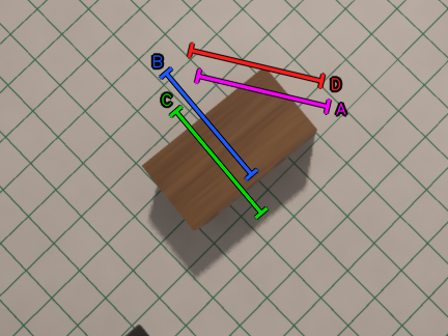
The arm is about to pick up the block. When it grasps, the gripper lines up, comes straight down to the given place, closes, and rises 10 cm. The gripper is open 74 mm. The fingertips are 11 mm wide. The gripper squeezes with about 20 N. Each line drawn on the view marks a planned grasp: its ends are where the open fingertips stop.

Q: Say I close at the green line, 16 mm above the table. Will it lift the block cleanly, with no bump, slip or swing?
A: Yes
